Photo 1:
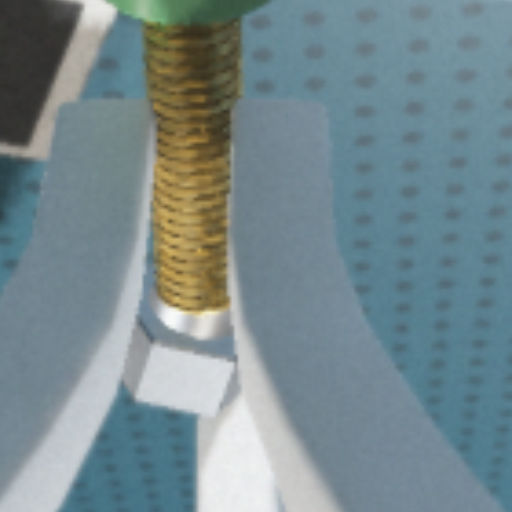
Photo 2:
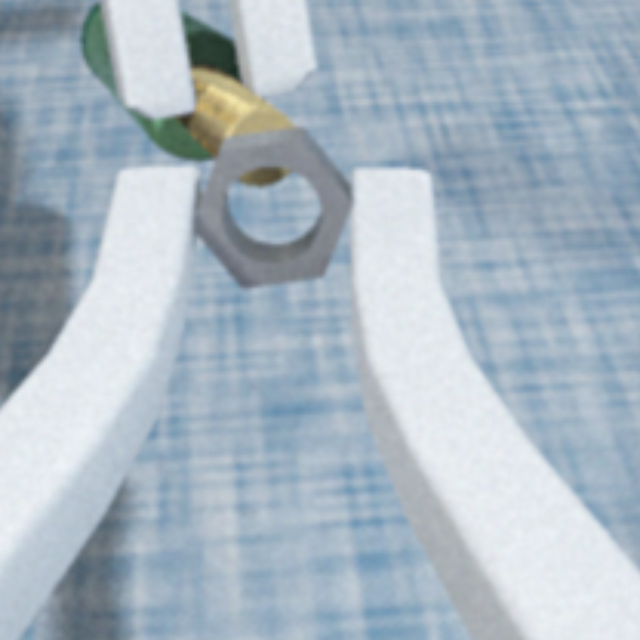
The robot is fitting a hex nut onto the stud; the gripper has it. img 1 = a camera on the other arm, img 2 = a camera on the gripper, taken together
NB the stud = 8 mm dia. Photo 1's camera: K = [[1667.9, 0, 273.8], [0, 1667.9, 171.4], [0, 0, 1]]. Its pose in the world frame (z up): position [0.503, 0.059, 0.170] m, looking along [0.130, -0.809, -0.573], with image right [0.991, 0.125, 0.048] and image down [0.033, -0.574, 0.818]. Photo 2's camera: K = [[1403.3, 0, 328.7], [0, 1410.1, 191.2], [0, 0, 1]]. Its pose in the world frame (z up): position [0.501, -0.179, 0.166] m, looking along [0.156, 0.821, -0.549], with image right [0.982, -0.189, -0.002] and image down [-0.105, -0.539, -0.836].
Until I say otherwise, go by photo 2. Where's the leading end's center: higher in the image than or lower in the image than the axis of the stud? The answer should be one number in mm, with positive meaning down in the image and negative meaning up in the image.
3.7

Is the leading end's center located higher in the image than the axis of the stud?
No

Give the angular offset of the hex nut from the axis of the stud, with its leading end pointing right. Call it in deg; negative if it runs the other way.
17

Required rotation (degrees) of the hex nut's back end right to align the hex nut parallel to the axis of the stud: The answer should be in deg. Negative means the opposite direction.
17
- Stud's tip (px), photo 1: (200, 288)
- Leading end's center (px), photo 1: (196, 306)
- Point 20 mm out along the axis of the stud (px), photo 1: (206, 452)
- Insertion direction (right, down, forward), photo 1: [0.00, -0.81, -0.59]
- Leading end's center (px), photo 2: (275, 197)
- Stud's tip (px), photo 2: (263, 149)
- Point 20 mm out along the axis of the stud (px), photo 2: (318, 195)
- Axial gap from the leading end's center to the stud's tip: 5.1 mm
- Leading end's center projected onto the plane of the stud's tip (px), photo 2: (262, 186)
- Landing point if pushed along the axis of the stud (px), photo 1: (195, 262)

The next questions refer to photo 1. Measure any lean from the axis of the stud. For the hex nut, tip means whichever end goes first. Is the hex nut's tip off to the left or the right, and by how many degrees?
The right, 17°

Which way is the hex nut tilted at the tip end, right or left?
Right

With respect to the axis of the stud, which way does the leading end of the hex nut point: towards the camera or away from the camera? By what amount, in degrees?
Away, 2°
